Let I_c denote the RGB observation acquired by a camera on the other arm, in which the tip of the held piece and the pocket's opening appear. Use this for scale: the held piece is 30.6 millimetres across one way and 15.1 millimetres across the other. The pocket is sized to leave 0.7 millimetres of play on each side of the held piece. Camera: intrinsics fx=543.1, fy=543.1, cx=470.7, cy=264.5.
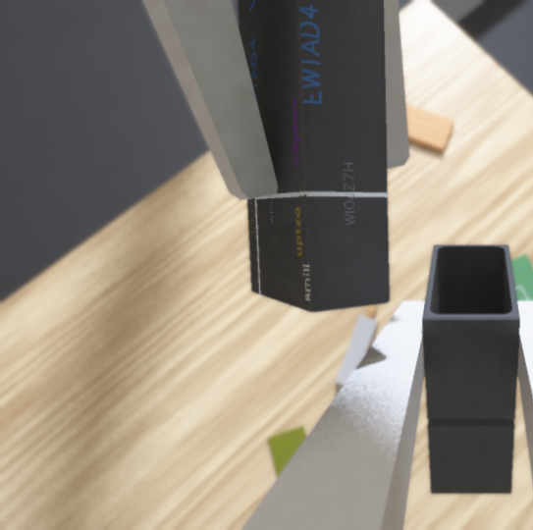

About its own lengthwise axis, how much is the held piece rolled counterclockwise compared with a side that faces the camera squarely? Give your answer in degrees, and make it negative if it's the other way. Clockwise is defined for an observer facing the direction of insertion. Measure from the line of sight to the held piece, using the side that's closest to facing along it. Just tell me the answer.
23
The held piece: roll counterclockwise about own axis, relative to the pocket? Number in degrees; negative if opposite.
39
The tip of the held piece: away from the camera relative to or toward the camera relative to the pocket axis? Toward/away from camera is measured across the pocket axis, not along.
toward
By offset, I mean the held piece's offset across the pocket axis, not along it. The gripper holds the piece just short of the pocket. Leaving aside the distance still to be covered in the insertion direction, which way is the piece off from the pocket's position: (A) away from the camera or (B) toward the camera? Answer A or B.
B
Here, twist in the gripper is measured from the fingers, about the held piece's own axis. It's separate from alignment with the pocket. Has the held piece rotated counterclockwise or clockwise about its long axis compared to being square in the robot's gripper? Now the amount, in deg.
counterclockwise, 2°
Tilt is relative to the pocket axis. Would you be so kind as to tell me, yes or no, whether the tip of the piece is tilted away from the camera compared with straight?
No
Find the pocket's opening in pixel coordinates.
x=471, y=276
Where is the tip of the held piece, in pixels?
x=316, y=297
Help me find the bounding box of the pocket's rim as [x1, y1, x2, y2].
[429, 246, 513, 314]
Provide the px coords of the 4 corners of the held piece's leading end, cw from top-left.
x=248, y=292, x=320, y=285, x=393, y=303, x=310, y=313
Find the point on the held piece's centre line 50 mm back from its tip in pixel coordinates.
x=306, y=19
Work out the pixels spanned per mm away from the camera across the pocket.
2.2
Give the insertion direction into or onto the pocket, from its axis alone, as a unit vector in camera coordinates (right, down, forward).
[0.00, 0.89, 0.45]
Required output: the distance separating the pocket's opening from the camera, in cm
12.1 cm
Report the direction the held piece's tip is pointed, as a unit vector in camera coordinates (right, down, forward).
[0.01, 1.00, 0.10]
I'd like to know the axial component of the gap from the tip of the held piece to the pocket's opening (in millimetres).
6 mm
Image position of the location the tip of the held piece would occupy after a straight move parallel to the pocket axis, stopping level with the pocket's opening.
x=320, y=323
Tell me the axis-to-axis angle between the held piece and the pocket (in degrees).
21°
